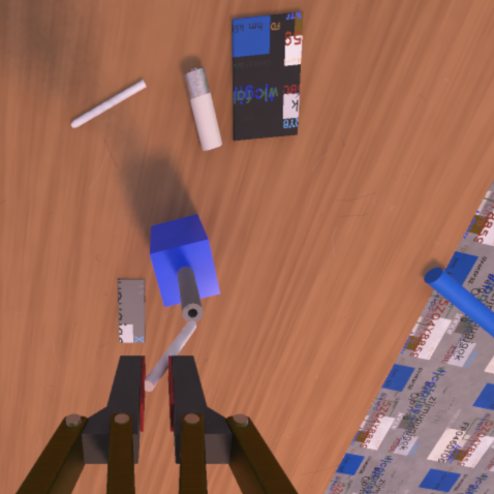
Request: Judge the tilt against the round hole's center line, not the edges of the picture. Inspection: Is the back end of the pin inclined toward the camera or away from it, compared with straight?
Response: The back end is inclined 4° toward the camera.

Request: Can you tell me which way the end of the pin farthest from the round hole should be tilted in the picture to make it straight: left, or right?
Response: Right

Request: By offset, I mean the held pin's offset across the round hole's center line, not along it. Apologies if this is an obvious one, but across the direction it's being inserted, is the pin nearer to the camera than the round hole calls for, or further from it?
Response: further

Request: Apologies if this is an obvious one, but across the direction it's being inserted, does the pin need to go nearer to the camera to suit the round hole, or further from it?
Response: nearer
